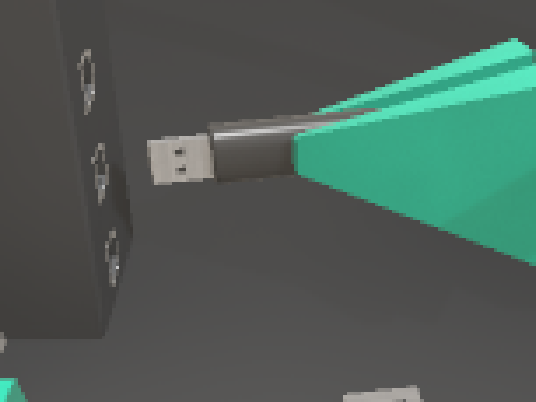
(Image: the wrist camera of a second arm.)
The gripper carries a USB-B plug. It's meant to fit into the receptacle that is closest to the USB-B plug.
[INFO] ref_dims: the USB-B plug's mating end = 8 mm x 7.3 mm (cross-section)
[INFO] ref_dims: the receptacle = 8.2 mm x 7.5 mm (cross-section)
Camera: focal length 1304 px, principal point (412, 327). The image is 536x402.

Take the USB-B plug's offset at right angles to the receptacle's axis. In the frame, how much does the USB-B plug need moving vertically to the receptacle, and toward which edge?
2 mm, toward the bottom edge

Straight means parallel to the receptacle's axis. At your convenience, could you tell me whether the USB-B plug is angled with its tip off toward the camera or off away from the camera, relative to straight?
Toward

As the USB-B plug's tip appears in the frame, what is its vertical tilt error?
Tip tilted down

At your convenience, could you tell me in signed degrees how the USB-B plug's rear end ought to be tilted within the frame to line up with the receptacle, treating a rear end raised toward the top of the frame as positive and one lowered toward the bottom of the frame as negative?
-7°
